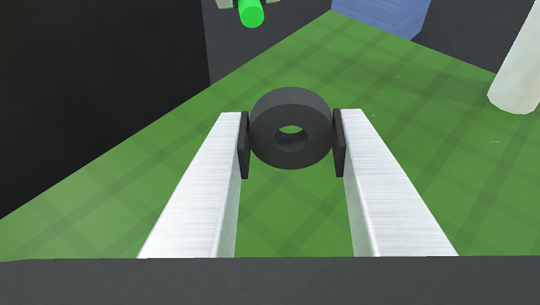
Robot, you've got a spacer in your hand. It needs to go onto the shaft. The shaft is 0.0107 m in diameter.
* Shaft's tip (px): (252,17)
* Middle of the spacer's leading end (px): (290,120)
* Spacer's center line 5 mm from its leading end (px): (290,130)
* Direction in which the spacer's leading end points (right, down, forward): [0.03, -0.67, 0.74]
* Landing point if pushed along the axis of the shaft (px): (260,19)
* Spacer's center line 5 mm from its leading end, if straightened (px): (293,131)
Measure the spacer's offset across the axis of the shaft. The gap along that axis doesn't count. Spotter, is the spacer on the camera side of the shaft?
No
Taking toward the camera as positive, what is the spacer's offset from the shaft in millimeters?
-2.0 mm
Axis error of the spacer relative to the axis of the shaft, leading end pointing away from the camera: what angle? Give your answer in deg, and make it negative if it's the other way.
10
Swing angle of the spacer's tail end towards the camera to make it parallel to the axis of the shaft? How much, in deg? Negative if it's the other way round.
-10
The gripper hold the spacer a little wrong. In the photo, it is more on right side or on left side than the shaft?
Right side
